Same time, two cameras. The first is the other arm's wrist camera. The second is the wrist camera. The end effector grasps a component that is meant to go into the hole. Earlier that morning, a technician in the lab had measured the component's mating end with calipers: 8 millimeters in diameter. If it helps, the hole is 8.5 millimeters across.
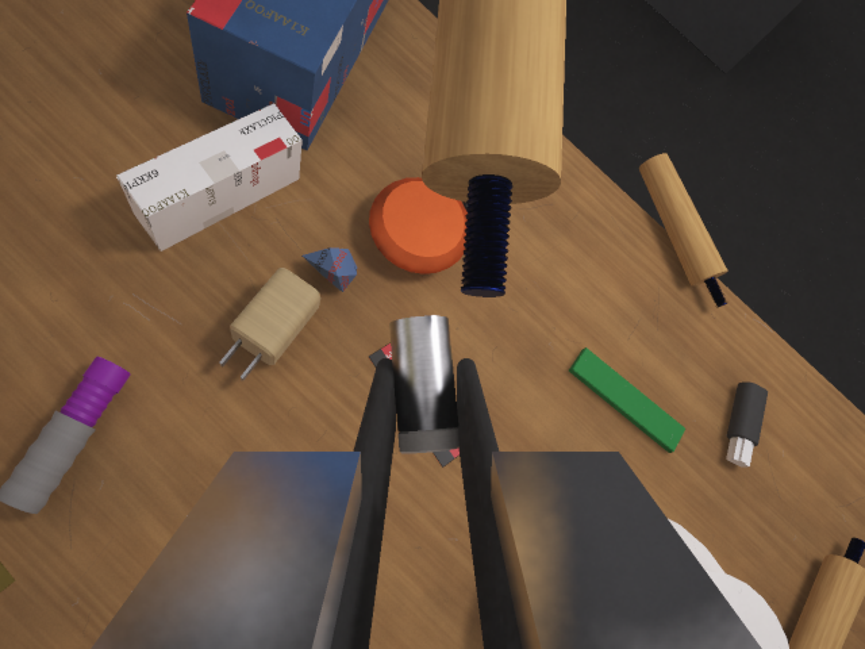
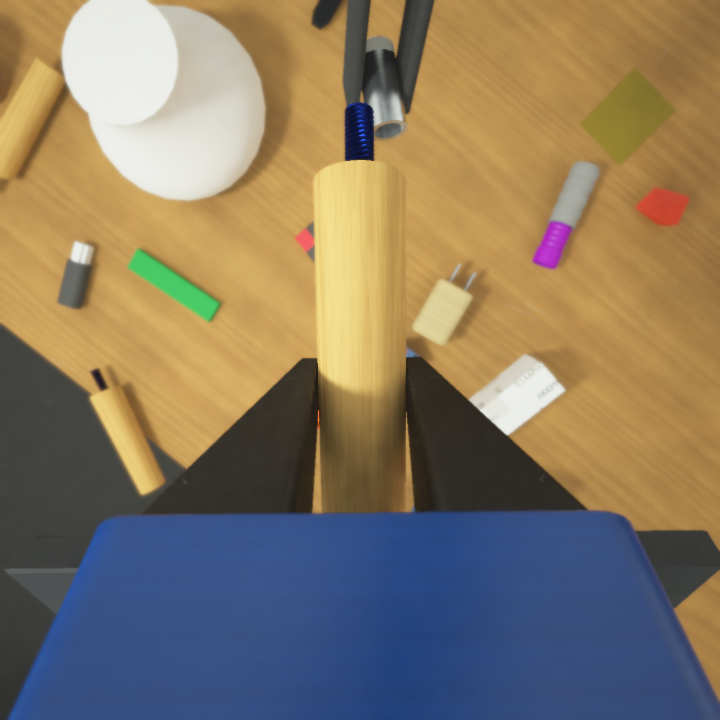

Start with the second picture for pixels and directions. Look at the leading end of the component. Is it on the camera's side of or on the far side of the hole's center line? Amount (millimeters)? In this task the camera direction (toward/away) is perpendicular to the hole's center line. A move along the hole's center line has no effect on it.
camera's side, 17 mm
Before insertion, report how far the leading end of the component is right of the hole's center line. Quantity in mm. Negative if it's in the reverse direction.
-7
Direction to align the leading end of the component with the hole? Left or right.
right
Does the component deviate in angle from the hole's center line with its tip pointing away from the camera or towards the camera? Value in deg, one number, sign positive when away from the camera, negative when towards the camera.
4.7
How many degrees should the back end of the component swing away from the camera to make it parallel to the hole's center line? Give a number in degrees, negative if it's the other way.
4.7
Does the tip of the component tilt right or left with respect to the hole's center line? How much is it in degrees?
right, 8.6°
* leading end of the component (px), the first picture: [482, 293]
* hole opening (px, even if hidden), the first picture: [418, 321]
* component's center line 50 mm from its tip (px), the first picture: [500, 22]
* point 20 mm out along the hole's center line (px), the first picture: [410, 223]
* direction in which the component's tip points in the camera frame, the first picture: [-0.08, 0.99, -0.12]
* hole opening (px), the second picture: [388, 130]
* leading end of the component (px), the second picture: [358, 110]
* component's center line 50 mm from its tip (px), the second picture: [361, 298]
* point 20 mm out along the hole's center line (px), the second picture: [399, 196]
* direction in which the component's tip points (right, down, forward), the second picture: [-0.01, -1.00, 0.07]
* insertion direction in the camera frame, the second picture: [-0.17, -0.99, 0.00]
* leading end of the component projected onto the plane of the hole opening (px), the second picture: [358, 105]
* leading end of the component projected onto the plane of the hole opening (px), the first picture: [483, 302]
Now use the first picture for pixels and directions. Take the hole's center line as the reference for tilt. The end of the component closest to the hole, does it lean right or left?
It leans left.
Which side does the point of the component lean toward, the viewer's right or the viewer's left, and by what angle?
The viewer's left, 9.6°
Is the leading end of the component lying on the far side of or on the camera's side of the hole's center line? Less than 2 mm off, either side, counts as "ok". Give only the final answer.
camera's side
